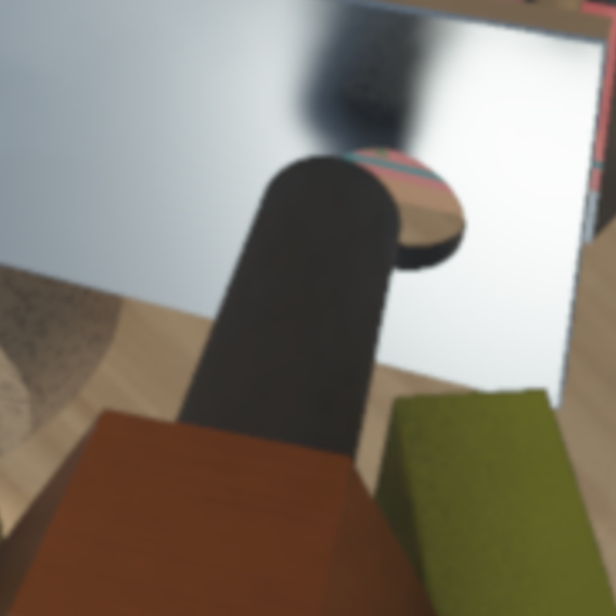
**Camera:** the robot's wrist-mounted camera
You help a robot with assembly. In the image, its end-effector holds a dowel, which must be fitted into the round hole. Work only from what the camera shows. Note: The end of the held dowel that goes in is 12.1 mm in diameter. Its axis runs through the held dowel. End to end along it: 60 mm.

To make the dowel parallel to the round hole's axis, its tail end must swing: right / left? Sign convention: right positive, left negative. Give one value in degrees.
-4
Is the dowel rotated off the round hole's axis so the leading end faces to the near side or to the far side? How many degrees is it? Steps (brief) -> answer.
Leading end at [332, 210]
30 mm back along its center line: [265, 441]
If it were straight, that would be at [216, 486]
The difference has a component of 54.2 px to the near side
At about 9.68 px/mm, that's 54.2 / 9.68 = 5.6 mm
Its tail end leans asin(5.6 / 30) = 11° that way, so its leading end points to the far side
Final answer: far side, 11°
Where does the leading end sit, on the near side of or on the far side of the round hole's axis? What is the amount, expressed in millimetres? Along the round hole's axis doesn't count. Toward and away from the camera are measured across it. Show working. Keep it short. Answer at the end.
Leading end at [332, 210], round hole at [391, 212]
Gap along the axis ≈ 6.2 mm
Pushed straight in, it lands at [350, 166]
Its miss has a component of 25.8 px to the near side
Scale that way ≈ 8.55 px/mm
Offset = 25.8 / 8.55 = 3.0 mm
Final answer: near side, 3.0 mm
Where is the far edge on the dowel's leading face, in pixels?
[316, 254]
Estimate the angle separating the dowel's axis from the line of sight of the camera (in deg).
32°
